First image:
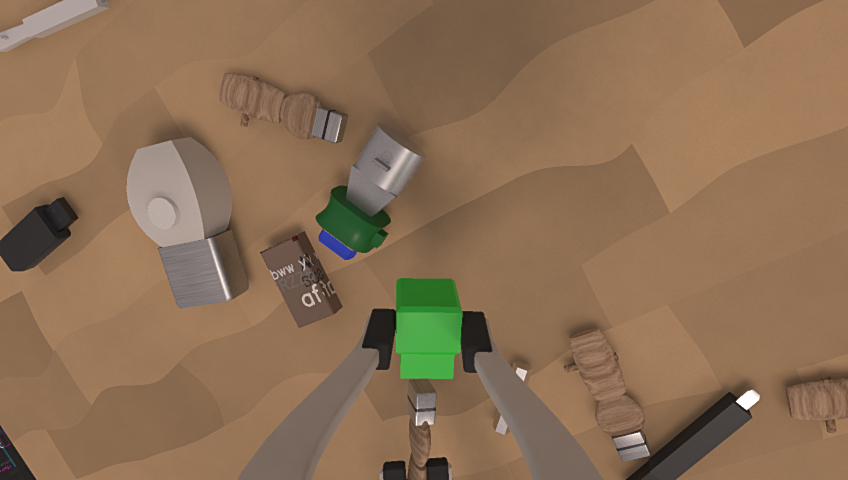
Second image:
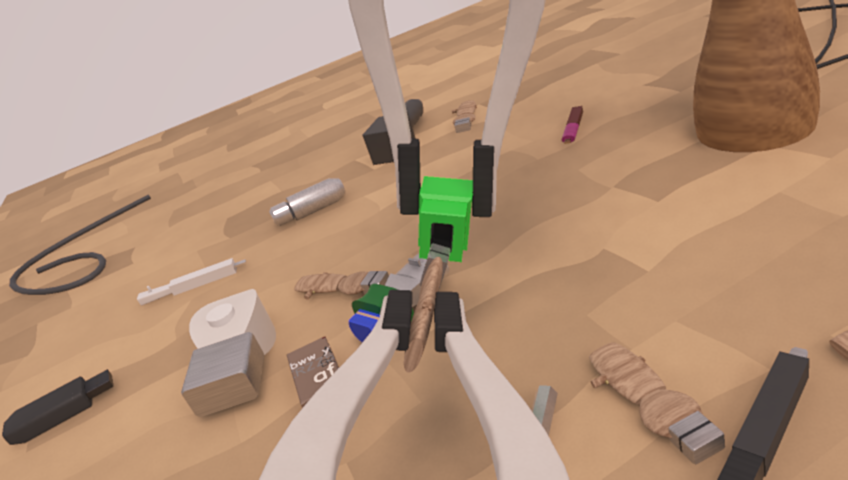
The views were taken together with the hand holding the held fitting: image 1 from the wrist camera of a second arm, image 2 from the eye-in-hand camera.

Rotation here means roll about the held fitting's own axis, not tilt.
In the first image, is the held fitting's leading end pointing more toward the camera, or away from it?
Toward

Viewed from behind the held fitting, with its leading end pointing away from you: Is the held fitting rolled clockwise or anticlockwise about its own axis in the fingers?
Clockwise

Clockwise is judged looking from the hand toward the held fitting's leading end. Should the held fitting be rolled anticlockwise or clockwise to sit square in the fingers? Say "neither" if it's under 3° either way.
Anticlockwise
